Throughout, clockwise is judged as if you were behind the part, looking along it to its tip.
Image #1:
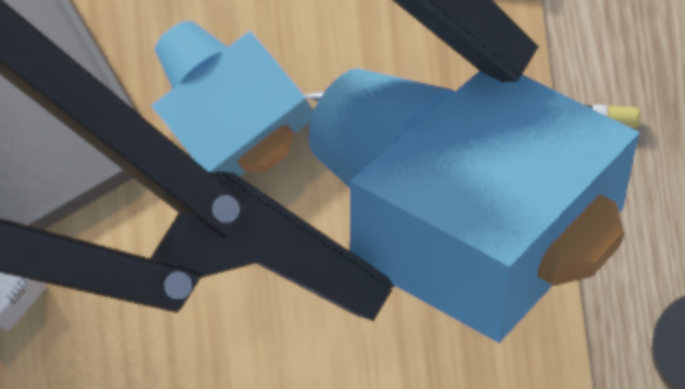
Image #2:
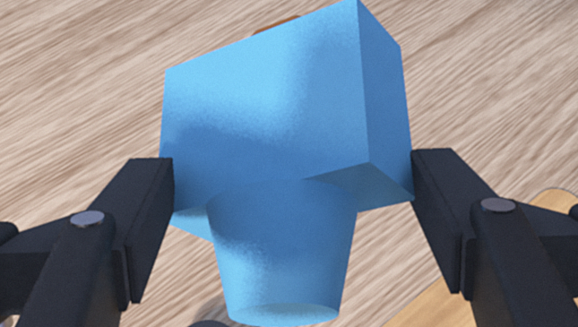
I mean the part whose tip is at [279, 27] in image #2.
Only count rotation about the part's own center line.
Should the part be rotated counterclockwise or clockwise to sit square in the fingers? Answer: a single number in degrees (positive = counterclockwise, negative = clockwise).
-31
